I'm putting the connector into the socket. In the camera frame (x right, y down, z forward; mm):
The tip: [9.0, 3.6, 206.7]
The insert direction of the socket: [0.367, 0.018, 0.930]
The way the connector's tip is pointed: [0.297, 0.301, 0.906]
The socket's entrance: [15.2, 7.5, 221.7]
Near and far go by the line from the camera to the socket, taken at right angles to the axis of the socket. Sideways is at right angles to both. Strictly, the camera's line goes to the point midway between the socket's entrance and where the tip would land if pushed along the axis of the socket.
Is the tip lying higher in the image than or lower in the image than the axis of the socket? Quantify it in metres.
Higher, 0.0036 m

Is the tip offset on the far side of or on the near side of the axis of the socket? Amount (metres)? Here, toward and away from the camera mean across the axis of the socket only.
Far side, 0.0001 m

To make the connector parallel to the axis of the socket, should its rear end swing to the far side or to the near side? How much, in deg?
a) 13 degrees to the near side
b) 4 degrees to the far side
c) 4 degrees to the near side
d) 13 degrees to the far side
b

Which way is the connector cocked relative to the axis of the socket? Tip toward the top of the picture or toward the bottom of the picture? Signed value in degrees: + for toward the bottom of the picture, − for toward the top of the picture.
+16
